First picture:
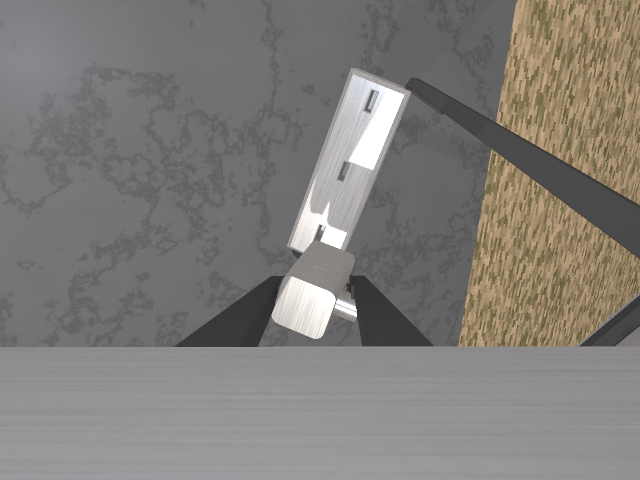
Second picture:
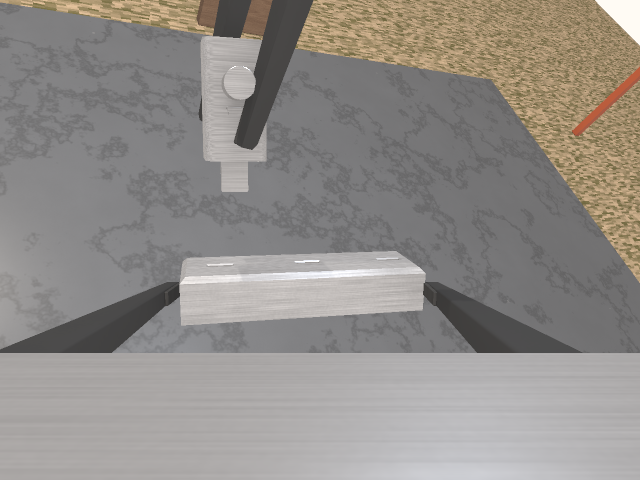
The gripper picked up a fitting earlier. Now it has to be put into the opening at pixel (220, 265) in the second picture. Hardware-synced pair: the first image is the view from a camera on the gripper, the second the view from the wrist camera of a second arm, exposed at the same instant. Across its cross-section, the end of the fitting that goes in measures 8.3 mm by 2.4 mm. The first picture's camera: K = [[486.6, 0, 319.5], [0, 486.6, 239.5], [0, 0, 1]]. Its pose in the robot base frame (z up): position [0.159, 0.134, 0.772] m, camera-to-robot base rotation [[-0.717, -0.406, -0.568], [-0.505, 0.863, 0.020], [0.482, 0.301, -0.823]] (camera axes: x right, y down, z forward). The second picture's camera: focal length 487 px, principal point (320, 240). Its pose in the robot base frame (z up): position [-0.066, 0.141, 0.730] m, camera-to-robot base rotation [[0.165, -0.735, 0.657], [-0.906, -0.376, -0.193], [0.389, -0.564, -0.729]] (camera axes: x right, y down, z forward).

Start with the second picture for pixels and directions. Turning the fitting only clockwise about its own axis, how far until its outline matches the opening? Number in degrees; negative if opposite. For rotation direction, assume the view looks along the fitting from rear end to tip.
3
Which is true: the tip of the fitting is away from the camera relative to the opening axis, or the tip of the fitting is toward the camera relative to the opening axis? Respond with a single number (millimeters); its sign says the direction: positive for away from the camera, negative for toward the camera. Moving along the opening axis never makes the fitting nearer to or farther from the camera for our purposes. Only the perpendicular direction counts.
-12
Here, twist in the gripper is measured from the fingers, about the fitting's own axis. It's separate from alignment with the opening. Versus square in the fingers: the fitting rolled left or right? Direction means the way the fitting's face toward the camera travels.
left
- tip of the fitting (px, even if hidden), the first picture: (332, 258)
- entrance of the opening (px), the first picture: (319, 234)
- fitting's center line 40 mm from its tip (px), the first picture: (306, 302)
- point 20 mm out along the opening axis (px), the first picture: (307, 249)
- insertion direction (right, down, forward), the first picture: [0.24, -0.32, 0.91]
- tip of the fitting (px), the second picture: (234, 191)
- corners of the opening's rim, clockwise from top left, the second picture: (207, 264), (232, 263), (232, 265), (208, 266)
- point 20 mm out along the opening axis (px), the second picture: (219, 209)
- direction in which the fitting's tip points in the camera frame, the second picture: [-0.03, 0.97, 0.24]
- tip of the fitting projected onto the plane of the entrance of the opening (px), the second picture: (235, 275)
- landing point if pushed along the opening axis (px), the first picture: (346, 236)
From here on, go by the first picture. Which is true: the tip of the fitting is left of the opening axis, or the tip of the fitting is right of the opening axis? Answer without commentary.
right
